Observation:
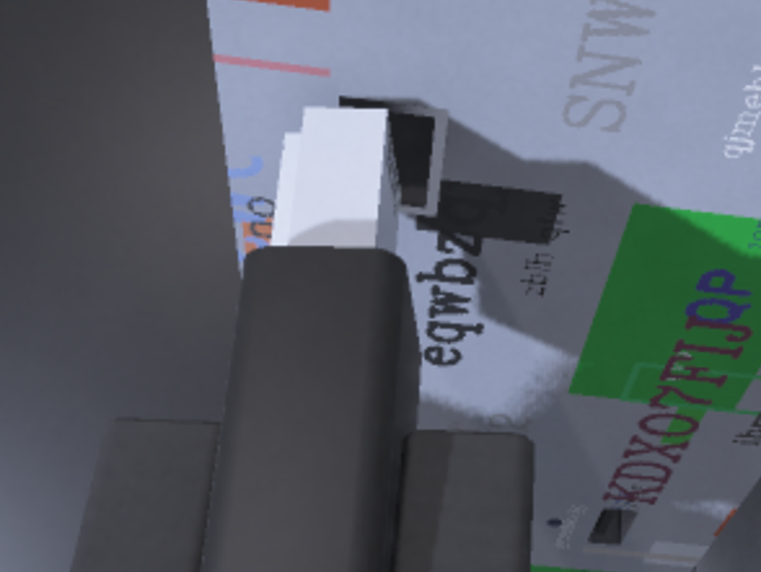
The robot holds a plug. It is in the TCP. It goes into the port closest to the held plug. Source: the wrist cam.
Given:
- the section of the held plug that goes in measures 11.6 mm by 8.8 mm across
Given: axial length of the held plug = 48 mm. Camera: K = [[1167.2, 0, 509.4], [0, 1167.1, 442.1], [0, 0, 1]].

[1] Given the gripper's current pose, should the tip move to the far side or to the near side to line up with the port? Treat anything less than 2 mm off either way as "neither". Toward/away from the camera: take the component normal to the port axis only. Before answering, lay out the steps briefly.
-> Tip at [355, 151], port at [391, 159]
Gap along the axis ≈ 2.0 mm
Pushed straight in, it lands at [358, 132]
Its miss has a component of 21.1 px to the near side
Scale that way ≈ 7.86 px/mm
Offset = 21.1 / 7.86 = 2.7 mm
Final answer: far side
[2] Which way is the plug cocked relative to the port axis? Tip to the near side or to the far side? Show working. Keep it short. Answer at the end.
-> Tip at [355, 151]
30 mm back along its center line: [322, 481]
If it were straight, that would be at [310, 467]
The difference has a component of 13.7 px to the far side
At about 5.88 px/mm, that's 13.7 / 5.88 = 2.3 mm
Its back end leans asin(2.3 / 30) = 4° that way, so its tip points to the near side
Final answer: near side
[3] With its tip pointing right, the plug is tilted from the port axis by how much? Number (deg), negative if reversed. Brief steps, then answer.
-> Tip at [355, 151]
30 mm back along its center line: [322, 481]
If it were straight, that would be at [310, 467]
The difference has a component of 13.4 px right
At about 13.79 px/mm, that's 13.4 / 13.79 = 1.0 mm
Its back end leans asin(1.0 / 30) = 2° that way, so its tip points left
Final answer: -2
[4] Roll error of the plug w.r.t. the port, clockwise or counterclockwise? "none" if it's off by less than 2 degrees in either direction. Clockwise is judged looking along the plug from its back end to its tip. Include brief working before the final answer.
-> Across its tip, its midline runs from [303, 150] to [407, 152]
Matched to the port, that would run from [302, 145] to [407, 156]
So it's rolled about 8° counterclockwise
Final answer: counterclockwise
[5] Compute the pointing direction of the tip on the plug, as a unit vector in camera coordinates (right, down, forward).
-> [0.03, -0.92, 0.40]
